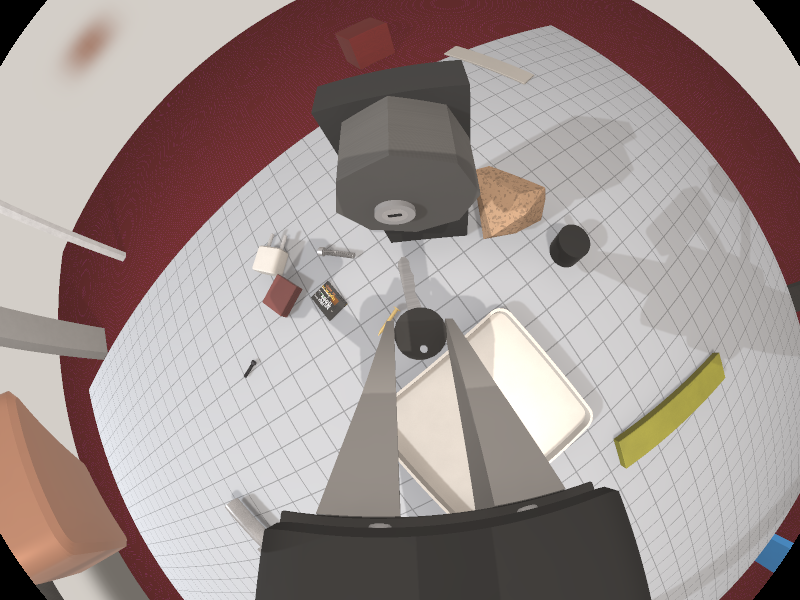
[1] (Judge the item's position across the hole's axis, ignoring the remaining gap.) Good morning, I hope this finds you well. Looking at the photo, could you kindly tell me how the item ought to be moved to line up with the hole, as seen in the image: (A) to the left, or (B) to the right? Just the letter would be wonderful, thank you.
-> A
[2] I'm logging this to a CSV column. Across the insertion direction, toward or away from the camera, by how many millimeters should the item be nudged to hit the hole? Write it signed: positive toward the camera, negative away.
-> 15
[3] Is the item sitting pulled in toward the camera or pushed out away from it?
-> Pushed out away from the camera, 15 mm.
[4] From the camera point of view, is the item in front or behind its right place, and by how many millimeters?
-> Behind, 15 mm
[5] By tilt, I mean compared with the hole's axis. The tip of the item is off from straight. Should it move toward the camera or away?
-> toward
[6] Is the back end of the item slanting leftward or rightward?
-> It slants rightward.
